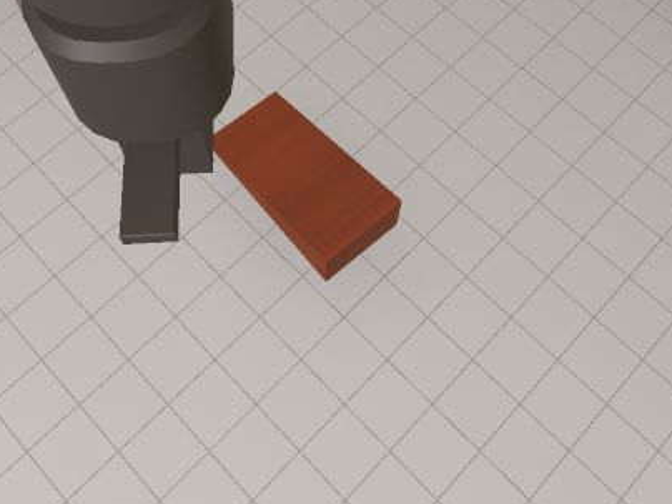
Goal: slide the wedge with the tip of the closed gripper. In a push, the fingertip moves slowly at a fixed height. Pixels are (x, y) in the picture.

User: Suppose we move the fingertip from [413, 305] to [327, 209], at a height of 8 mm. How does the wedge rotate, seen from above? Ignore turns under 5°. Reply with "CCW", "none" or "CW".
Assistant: none
